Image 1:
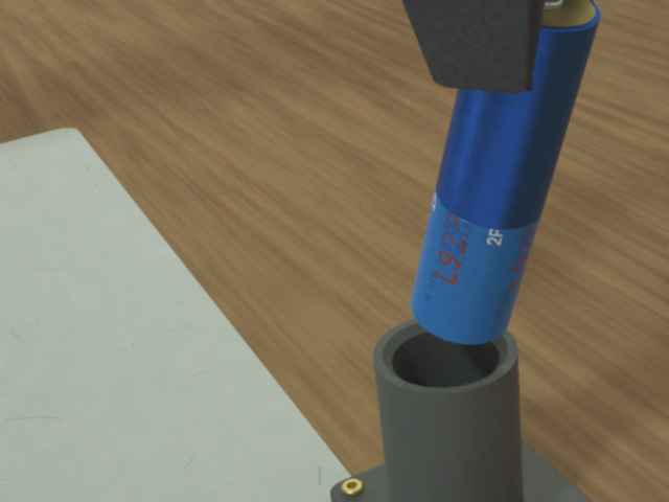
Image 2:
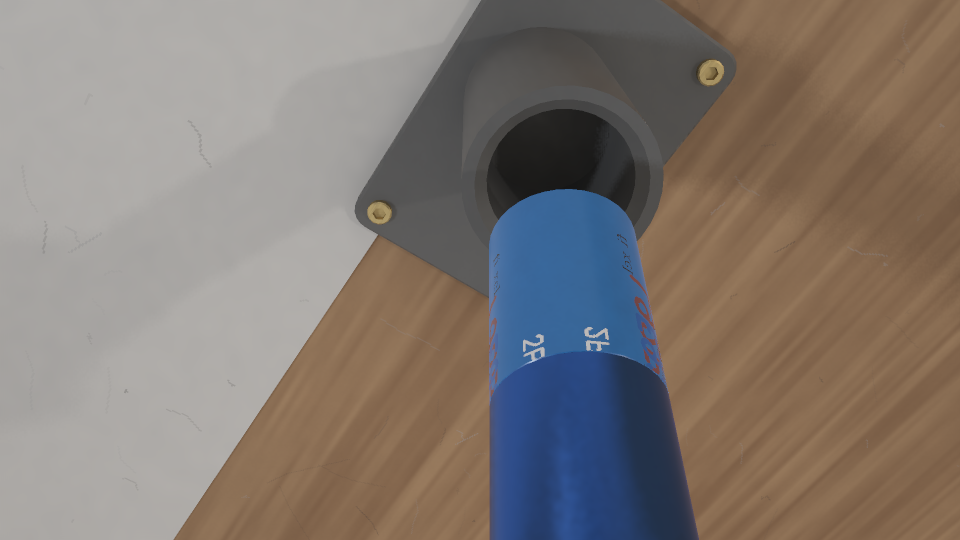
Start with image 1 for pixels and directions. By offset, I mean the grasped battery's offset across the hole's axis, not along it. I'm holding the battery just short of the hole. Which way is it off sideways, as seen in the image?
Right.
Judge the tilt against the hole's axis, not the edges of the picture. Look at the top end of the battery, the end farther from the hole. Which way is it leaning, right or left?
Right
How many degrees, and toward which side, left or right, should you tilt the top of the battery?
14 degrees, left
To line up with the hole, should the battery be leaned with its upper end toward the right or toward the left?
Its upper end should be leaned toward the left.
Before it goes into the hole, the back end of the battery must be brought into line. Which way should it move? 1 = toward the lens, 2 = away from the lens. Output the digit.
2
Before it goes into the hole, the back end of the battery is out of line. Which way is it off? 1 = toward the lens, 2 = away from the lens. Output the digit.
1
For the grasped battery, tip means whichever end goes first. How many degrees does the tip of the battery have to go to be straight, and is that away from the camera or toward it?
9°, toward the camera
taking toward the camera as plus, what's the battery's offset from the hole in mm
+3.1 mm
